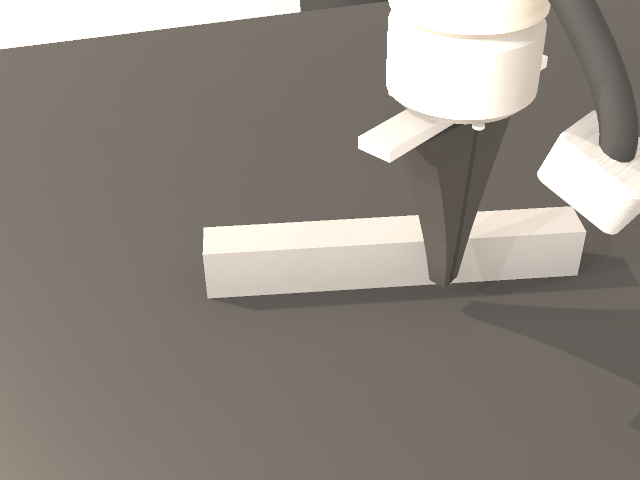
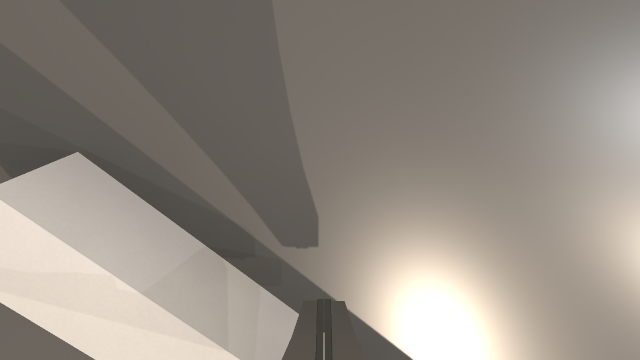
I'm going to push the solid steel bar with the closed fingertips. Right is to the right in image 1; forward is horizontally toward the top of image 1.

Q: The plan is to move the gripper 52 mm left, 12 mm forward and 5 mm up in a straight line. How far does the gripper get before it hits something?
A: About 21 mm
